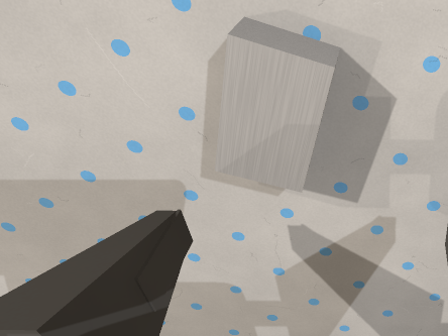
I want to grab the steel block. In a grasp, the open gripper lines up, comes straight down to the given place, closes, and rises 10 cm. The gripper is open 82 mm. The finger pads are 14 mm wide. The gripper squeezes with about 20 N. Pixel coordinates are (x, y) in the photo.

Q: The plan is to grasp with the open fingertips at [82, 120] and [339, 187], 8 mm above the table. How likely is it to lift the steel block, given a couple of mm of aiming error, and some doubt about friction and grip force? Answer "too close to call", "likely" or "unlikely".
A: too close to call
